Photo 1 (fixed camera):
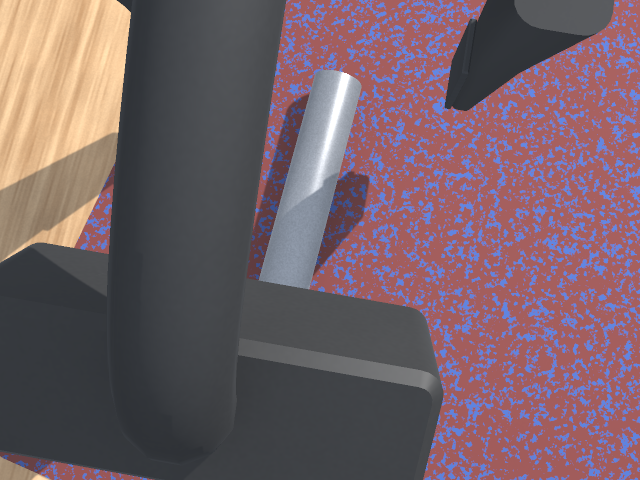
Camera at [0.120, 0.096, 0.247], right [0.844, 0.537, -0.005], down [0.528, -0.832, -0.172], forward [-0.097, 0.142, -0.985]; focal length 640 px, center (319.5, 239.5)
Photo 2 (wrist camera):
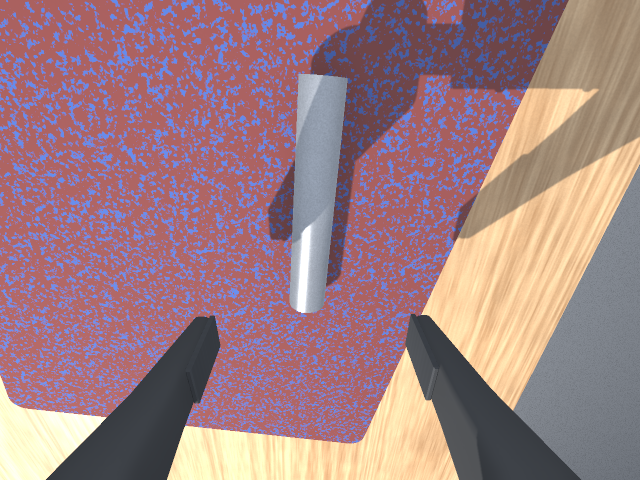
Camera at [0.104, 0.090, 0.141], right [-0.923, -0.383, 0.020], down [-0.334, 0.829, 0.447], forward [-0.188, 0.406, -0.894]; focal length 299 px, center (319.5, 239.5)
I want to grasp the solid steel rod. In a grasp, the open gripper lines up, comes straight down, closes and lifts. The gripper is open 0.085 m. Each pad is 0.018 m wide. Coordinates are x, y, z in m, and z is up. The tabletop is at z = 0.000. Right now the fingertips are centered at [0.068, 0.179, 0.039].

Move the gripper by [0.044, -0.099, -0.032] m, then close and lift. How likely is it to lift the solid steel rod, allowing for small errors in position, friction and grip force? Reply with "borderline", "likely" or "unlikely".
borderline

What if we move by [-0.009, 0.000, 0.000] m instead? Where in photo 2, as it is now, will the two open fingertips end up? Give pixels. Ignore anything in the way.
[237, 336] and [424, 334]

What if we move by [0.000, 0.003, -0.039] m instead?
[236, 284] and [386, 284]

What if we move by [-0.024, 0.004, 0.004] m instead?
[265, 357] and [450, 355]

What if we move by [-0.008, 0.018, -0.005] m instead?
[227, 353] and [400, 351]

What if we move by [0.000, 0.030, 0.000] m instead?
[202, 374] and [376, 372]

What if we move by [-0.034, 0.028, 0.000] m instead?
[271, 388] and [438, 386]

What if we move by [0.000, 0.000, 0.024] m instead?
[199, 377] and [425, 374]
